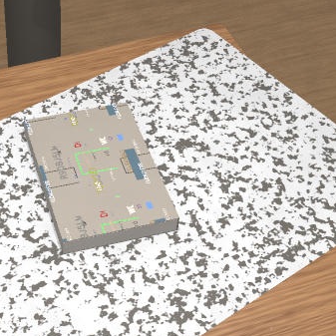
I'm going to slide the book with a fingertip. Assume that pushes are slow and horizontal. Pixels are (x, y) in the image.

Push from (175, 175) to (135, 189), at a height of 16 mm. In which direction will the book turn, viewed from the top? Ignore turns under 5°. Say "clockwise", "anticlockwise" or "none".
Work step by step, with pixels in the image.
In the image, it goes mostly left.
The center of mass is at (97, 172).
The push's line passes below the center of mass.
Pushing left, below the center of mass, turns it clockwise.
Answer: clockwise
